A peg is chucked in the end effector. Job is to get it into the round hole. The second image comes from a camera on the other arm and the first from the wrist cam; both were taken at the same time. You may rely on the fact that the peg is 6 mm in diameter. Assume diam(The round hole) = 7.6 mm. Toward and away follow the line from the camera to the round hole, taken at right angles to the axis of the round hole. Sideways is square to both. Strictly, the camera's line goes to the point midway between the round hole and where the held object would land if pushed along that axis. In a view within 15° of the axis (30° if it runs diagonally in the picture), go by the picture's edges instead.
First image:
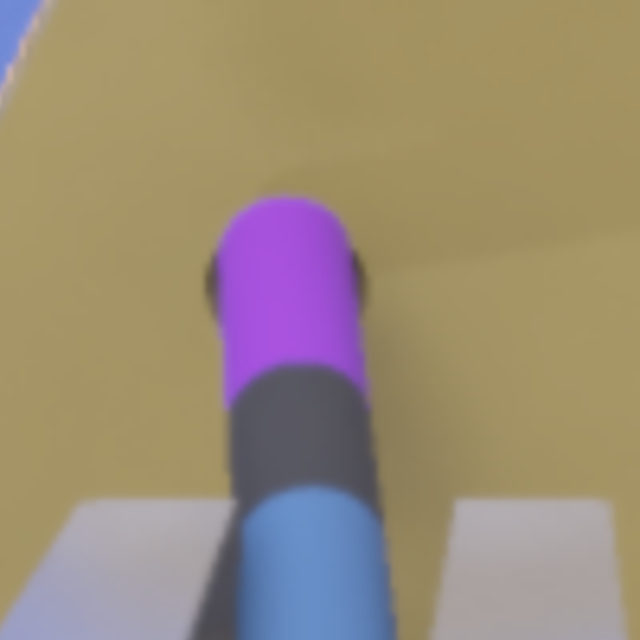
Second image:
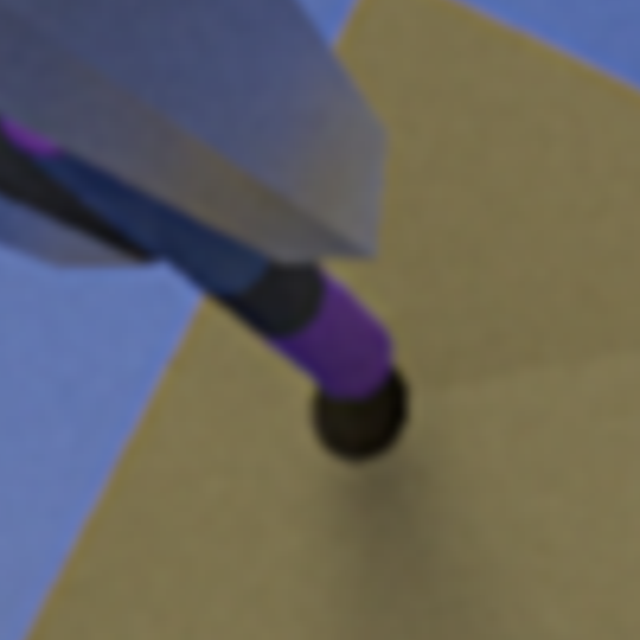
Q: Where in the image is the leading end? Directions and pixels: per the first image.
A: [284, 253]

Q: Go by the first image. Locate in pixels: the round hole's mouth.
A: [286, 289]

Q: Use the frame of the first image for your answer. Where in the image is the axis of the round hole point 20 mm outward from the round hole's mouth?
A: [235, 509]

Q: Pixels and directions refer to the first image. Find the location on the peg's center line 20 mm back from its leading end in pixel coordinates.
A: [303, 474]

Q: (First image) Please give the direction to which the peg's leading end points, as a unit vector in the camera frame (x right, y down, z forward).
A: [-0.14, -0.37, 0.92]

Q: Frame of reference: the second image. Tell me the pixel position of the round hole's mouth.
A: [359, 408]

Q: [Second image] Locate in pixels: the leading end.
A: [352, 355]

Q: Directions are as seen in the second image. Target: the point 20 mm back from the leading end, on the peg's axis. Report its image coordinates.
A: [257, 273]

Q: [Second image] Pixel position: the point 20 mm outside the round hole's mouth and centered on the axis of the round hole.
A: [224, 331]

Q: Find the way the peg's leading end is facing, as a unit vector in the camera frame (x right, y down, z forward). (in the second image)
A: [0.23, 0.03, 0.97]

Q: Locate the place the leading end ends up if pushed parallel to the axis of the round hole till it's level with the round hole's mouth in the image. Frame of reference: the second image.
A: [366, 363]

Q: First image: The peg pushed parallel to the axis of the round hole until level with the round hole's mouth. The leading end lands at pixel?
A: [290, 230]

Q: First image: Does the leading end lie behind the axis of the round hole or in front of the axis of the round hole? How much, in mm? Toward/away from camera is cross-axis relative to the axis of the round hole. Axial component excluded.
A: 3.0 mm in front

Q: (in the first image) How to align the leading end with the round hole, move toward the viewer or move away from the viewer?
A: Away

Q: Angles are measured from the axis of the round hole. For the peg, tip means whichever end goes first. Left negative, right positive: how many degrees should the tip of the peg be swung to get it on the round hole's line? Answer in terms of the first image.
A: 8°

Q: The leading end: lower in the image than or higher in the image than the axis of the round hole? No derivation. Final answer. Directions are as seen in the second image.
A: Higher

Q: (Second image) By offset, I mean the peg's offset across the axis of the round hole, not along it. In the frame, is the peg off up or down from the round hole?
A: up
